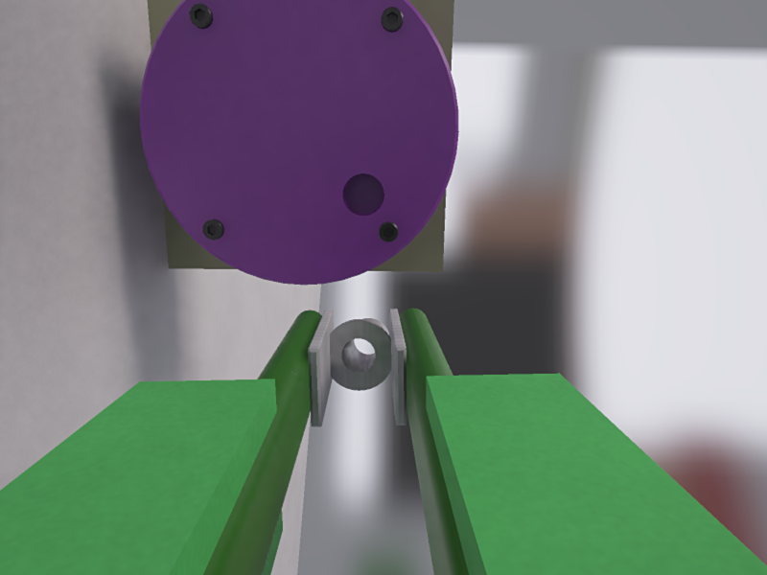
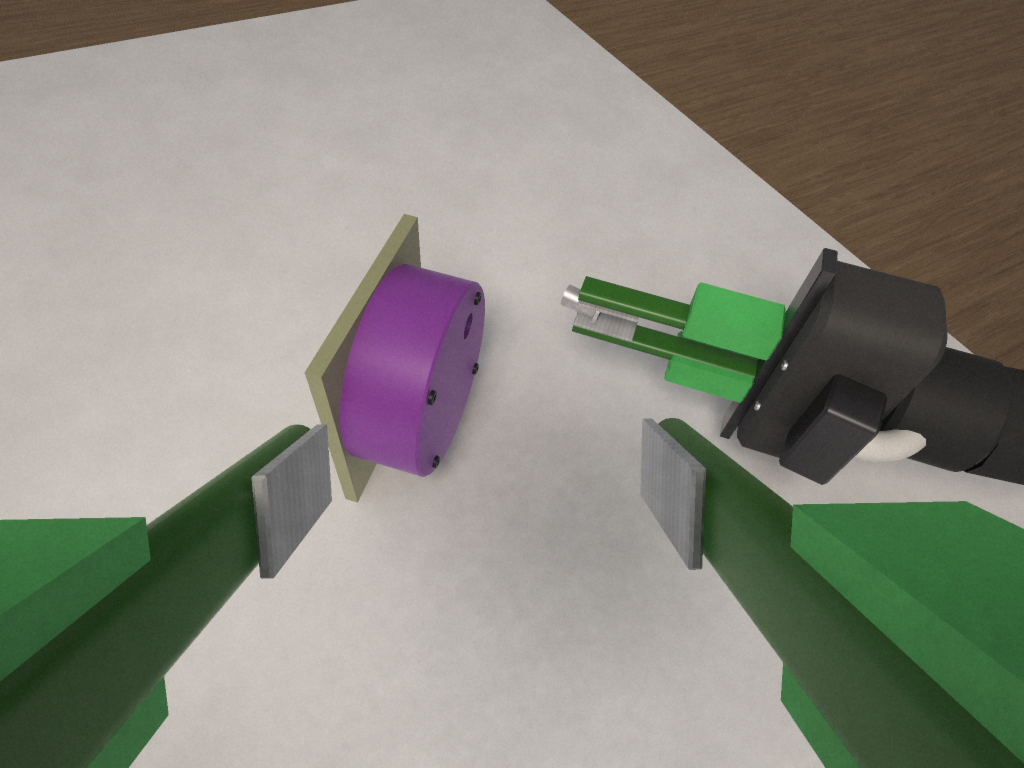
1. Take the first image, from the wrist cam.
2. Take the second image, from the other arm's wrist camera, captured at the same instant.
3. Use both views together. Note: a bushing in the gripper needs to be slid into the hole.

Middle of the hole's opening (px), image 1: (363, 194)
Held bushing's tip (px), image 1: (368, 340)
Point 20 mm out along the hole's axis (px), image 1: (361, 197)
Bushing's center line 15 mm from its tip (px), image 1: (361, 350)
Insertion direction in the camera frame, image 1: [-0.01, -0.21, 0.98]
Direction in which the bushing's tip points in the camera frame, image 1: [0.08, -0.05, 1.00]
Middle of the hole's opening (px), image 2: (468, 326)
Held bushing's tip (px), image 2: (565, 294)
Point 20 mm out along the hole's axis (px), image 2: (506, 336)
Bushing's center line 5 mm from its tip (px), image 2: (573, 298)
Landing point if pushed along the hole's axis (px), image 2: (489, 275)
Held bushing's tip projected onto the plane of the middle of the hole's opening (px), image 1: (370, 301)
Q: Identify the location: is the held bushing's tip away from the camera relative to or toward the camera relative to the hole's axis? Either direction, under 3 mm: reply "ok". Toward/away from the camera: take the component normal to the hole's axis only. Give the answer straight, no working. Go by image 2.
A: Away
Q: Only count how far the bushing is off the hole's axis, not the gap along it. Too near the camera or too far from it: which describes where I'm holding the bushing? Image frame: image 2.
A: Too far from it.
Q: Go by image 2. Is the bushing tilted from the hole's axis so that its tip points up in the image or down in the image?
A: Up
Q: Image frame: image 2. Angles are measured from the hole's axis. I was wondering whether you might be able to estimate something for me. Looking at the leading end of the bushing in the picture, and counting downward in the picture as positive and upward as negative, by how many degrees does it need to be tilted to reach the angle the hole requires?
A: +10.3°
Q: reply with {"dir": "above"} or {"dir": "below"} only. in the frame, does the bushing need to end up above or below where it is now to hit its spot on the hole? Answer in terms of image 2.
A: {"dir": "below"}
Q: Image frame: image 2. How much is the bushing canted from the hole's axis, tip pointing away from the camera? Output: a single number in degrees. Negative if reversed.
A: 2.7
